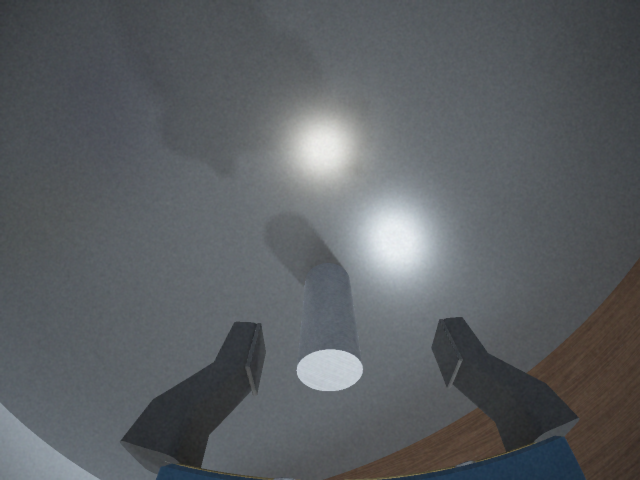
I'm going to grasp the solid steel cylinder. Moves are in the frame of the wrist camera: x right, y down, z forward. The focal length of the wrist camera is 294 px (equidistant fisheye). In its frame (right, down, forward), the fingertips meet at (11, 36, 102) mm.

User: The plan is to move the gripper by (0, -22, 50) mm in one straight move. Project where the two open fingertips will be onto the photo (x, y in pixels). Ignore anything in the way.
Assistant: (281, 266) and (402, 265)

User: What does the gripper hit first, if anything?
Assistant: Nothing

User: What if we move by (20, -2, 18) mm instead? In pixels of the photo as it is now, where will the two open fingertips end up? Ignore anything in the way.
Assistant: (318, 320) and (459, 314)

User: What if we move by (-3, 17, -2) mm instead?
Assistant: (258, 379) and (426, 375)
